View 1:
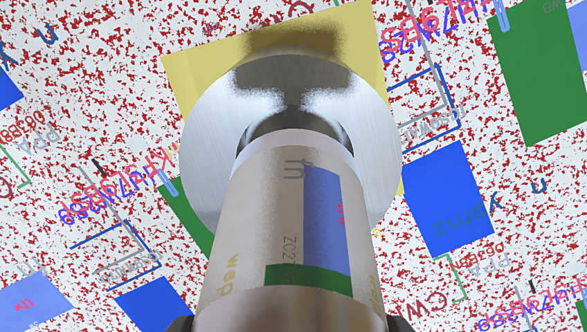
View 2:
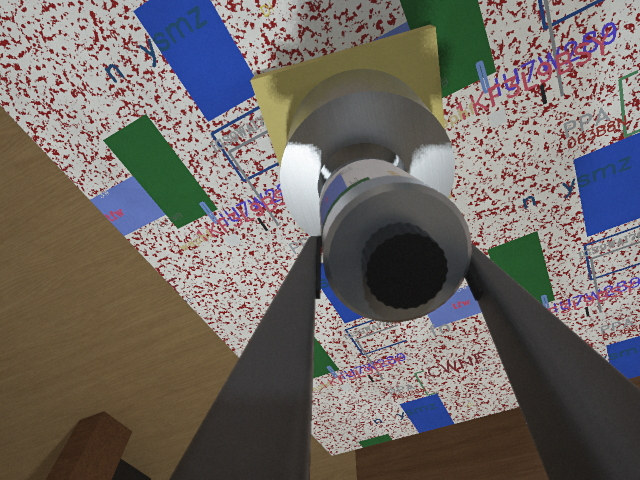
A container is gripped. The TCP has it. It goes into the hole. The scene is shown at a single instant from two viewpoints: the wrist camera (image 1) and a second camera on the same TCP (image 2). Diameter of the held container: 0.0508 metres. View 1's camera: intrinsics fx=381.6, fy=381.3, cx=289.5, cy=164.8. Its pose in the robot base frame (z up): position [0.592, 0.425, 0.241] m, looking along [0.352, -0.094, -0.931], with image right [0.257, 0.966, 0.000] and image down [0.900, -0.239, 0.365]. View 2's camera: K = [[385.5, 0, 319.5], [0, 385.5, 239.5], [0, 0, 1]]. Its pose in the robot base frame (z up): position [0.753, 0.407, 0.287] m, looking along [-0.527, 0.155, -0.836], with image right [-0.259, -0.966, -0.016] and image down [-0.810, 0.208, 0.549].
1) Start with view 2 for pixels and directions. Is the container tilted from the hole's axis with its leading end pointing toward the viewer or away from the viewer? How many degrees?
away, 15°

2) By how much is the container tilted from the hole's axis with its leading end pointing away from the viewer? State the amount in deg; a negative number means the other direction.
15

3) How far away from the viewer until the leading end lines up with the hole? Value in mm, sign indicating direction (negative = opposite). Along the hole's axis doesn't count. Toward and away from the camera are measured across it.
0

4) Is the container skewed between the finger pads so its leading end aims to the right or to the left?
left

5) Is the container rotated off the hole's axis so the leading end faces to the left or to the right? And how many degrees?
left, 5°
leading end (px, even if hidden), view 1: x=295, y=180
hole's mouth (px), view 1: x=294, y=162
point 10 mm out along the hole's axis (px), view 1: x=295, y=171
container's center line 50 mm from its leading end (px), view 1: x=291, y=287
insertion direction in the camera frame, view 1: [0.00, -0.36, 0.93]
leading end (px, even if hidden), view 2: x=365, y=204
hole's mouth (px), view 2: x=362, y=186
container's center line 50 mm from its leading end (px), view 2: x=381, y=229
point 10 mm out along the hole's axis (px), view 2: x=364, y=194
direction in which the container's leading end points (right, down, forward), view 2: [-0.02, -0.31, 0.95]
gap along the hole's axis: 21 mm
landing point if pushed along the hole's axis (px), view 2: x=362, y=187
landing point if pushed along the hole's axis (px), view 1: x=294, y=162
